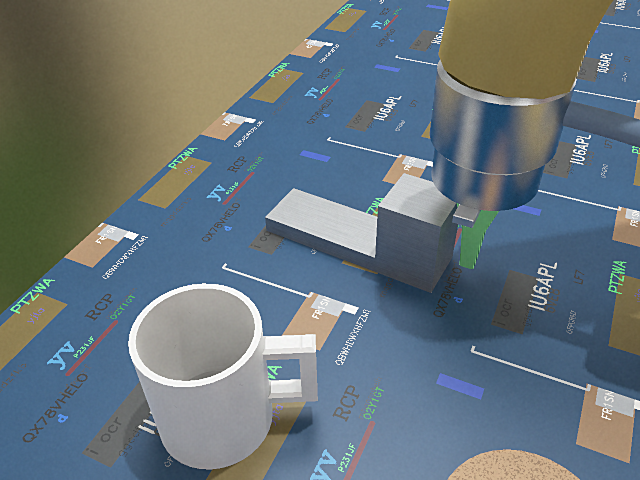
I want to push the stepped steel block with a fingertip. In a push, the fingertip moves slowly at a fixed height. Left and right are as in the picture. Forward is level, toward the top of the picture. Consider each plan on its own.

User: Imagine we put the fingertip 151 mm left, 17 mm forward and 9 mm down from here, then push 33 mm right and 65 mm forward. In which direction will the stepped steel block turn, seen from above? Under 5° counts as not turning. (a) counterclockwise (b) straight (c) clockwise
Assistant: c

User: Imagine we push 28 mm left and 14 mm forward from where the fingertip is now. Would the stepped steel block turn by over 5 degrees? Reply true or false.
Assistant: false

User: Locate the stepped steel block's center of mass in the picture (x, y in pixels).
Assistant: (387, 231)

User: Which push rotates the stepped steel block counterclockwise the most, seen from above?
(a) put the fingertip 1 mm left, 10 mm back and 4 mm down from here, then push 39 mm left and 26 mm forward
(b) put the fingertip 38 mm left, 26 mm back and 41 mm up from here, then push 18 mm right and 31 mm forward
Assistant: (b)

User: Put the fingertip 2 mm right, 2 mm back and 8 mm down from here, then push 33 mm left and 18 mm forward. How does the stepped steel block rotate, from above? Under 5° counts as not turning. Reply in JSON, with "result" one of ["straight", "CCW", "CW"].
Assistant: {"result": "straight"}

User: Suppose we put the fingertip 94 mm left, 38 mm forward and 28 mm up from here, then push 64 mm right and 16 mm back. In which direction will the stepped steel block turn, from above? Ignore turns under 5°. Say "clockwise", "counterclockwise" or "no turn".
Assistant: no turn
